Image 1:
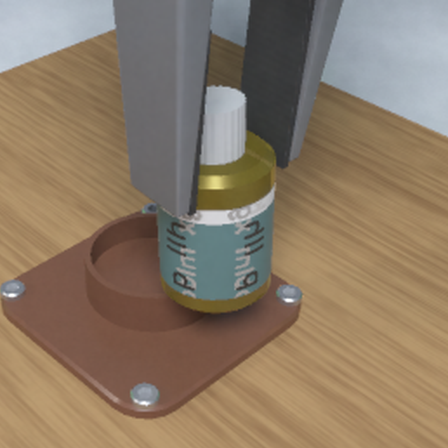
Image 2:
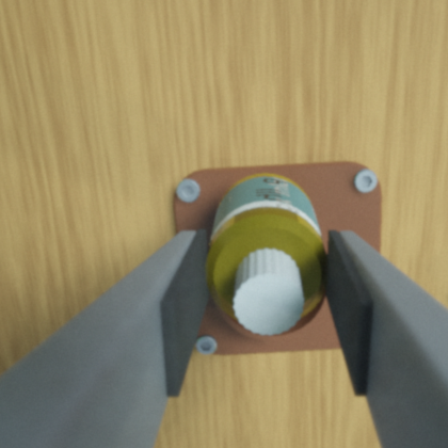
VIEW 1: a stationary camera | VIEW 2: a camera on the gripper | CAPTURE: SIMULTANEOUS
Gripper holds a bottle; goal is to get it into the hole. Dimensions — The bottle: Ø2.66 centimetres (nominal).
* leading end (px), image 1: (215, 283)
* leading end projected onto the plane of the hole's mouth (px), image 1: (214, 290)
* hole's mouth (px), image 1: (152, 252)
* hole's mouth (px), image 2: (272, 287)
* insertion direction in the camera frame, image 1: [0.02, 0.77, 0.64]
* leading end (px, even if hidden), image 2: (265, 219)
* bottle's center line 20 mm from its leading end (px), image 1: (214, 215)
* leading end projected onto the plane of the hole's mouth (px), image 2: (265, 217)
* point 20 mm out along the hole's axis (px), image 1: (153, 189)
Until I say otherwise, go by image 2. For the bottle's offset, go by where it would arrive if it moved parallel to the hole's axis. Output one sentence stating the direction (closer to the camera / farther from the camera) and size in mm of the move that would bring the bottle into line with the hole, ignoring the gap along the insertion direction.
Move it 21.3 mm farther from the camera.
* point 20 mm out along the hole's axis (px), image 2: (273, 316)
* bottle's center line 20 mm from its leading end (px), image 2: (266, 246)
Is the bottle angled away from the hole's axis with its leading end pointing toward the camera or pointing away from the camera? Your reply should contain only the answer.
toward
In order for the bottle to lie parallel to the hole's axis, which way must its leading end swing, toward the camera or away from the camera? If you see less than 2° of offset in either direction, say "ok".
away
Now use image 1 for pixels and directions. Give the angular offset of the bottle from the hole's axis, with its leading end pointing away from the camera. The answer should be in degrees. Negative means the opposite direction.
-3
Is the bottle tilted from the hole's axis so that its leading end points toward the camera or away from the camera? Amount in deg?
toward, 3°
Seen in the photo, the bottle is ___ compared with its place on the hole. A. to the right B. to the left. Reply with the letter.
A
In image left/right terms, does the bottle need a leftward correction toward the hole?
Yes
